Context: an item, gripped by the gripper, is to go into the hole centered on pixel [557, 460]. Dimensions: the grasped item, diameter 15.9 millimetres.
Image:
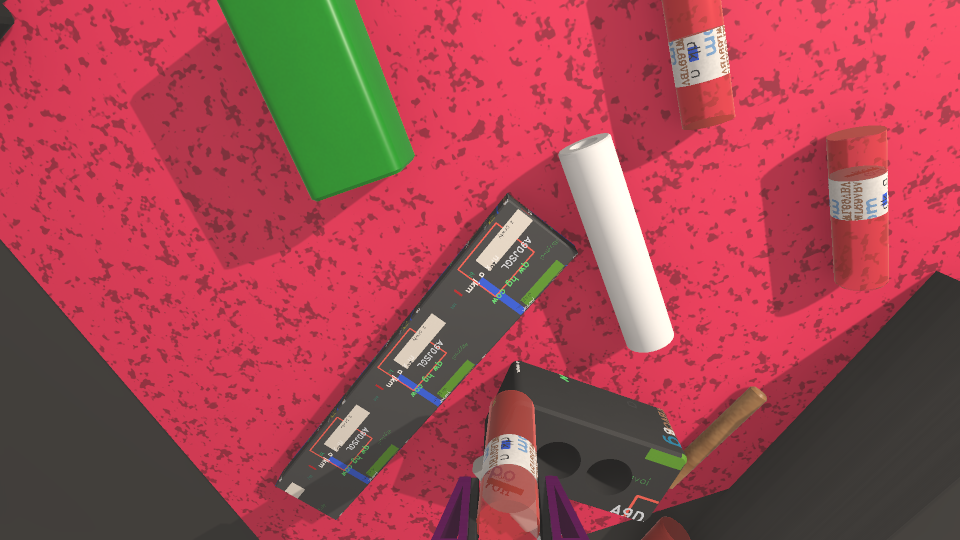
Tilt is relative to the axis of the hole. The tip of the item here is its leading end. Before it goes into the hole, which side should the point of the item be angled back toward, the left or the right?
It should be angled back toward the left.

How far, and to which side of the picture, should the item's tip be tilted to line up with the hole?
2° to the left

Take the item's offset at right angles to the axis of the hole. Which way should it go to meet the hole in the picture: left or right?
Right

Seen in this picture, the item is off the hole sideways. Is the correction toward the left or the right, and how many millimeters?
Toward the right, 14.4 mm

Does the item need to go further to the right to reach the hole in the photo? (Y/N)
Y

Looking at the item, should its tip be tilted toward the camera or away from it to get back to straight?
toward

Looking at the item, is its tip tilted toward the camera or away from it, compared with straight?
away

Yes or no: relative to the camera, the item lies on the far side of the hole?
No
